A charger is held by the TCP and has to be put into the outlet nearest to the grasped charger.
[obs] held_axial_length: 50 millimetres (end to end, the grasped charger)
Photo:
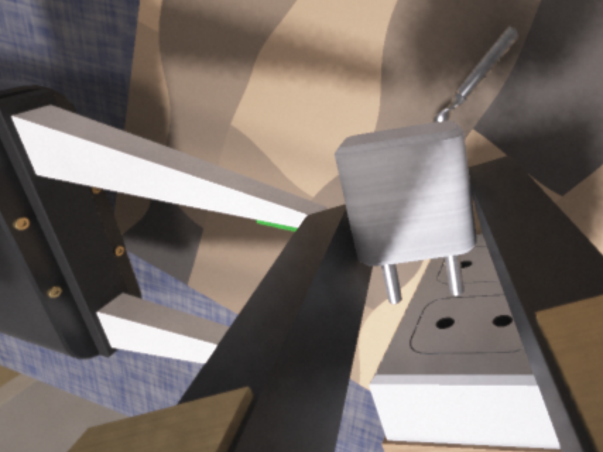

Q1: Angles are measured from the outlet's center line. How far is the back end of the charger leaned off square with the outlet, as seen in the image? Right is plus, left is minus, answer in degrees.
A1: 4.1°

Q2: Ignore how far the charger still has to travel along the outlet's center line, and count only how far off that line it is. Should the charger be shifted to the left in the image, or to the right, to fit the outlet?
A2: It should be shifted to the right.

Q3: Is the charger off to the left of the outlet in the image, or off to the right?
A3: It's off to the left.

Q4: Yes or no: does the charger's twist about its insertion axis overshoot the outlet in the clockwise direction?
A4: No

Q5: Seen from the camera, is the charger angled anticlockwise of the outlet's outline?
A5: Yes

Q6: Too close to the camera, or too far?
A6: Too close.

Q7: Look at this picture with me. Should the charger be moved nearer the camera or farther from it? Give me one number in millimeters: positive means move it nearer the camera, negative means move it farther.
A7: -4 mm
